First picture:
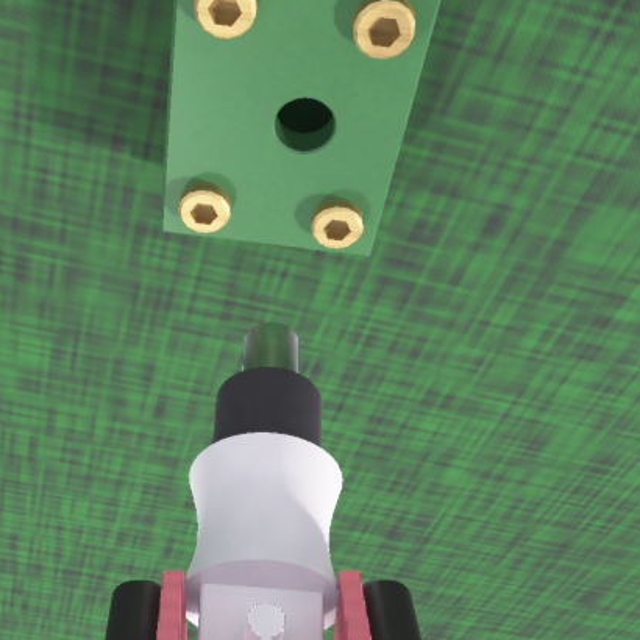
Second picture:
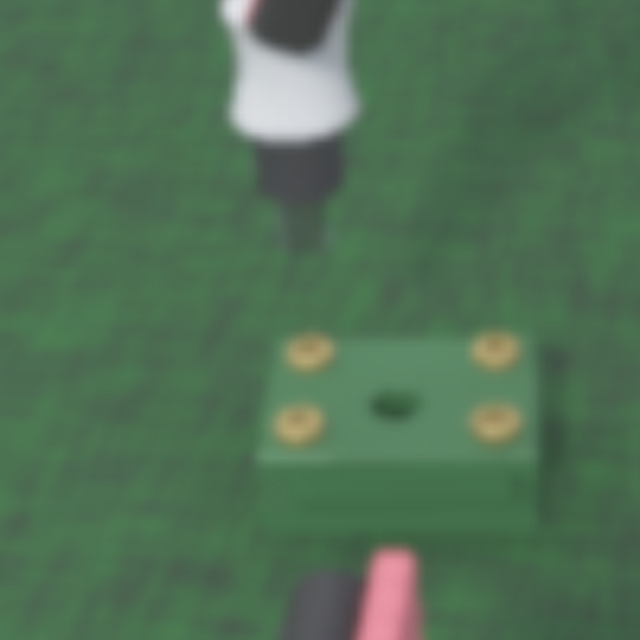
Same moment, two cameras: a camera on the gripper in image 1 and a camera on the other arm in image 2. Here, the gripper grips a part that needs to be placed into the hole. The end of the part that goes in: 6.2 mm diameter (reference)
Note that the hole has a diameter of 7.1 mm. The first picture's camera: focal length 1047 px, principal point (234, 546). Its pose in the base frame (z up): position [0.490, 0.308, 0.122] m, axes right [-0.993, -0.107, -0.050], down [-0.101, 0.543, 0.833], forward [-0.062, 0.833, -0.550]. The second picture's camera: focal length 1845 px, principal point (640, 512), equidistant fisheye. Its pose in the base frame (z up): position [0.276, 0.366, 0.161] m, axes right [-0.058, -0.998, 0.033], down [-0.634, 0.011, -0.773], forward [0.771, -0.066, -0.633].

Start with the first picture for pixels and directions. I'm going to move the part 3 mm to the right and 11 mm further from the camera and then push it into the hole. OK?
No. That move goes the wrong way. Move the part 3 mm to the right and 11 mm nearer to the camera. Then push it straight in.

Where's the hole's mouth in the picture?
(304, 126)

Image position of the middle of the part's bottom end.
(271, 341)

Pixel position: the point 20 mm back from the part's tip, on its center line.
(265, 482)

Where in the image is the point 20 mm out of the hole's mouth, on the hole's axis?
(301, 241)

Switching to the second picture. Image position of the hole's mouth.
(396, 403)

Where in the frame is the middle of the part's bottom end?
(305, 245)

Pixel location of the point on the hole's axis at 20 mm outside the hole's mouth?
(389, 278)

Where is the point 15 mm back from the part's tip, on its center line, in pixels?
(297, 143)

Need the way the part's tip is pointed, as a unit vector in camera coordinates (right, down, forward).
[-0.03, 0.77, 0.63]

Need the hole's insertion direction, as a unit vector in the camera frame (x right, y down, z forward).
[-0.03, 0.77, 0.63]

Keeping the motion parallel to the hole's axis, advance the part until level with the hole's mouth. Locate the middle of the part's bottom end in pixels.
(318, 397)

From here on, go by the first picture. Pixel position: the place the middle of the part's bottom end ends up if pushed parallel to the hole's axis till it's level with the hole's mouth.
(277, 201)

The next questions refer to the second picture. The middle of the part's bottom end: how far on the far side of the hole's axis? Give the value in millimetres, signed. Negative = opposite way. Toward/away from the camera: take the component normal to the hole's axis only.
3

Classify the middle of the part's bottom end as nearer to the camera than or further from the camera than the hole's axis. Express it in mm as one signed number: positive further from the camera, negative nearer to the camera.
3

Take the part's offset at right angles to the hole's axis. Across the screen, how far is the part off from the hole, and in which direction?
11 mm to the left

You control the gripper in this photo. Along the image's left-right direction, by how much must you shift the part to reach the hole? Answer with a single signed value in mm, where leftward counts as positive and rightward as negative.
-11 mm
